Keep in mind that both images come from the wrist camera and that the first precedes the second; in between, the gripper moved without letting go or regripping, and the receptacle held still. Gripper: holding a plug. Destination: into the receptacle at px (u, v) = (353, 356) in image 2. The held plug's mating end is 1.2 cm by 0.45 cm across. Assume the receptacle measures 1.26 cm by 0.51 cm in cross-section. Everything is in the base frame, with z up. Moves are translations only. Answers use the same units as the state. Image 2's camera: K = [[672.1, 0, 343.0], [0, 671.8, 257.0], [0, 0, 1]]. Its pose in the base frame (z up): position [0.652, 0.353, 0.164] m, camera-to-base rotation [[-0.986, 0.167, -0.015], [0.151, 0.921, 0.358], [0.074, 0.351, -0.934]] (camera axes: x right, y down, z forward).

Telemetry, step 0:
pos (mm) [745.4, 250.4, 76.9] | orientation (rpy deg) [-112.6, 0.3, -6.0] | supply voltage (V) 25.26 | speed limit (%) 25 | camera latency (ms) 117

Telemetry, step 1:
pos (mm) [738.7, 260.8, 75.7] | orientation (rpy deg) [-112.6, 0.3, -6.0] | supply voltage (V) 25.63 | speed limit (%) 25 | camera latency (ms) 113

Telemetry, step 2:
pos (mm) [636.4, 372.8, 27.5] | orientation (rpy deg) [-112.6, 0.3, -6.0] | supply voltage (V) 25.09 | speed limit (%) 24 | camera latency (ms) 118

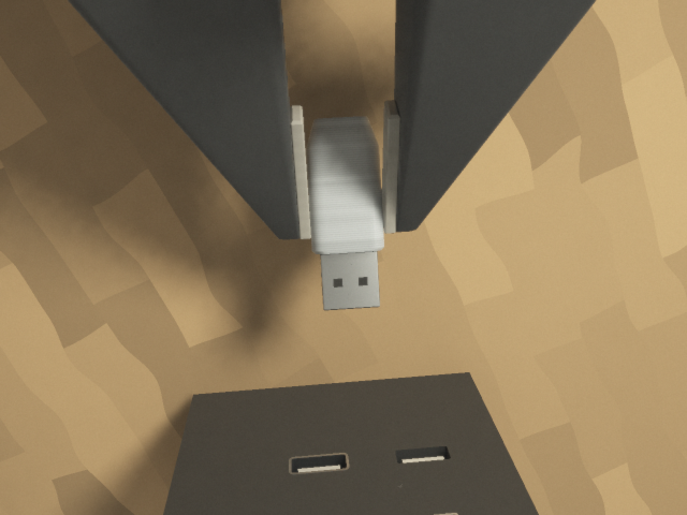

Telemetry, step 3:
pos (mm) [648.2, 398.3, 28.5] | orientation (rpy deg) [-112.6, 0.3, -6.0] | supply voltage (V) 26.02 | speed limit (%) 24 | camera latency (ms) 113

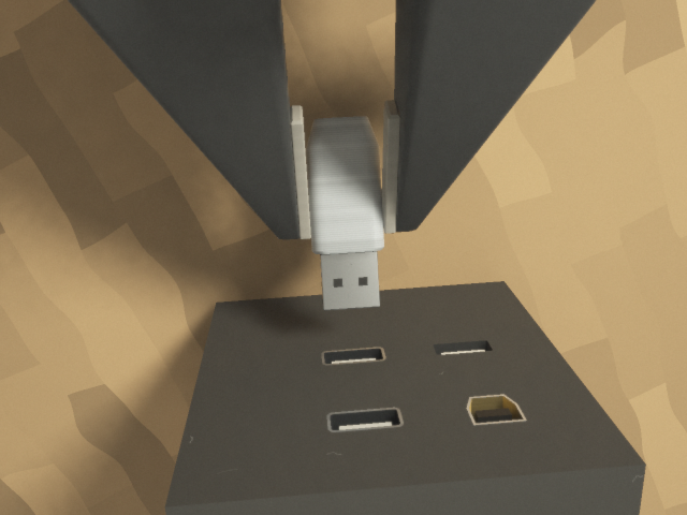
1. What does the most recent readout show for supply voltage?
26.02 V
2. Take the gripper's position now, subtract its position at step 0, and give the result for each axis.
[-97.2, 147.9, -48.4]
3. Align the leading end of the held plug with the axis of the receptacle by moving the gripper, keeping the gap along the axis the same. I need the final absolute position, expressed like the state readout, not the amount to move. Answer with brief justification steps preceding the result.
Now at [648.2, 398.3, 28.5]
Move by [0.2, 0.0, 1.2]
x: 648.2 + 0.2 = 648.4
y: 398.3 + 0.0 = 398.3
z: 28.5 + 1.2 = 29.7
Final answer: [648.4, 398.3, 29.7]
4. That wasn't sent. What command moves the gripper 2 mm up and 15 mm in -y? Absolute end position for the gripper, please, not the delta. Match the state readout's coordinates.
[648.2, 383.3, 30.5]
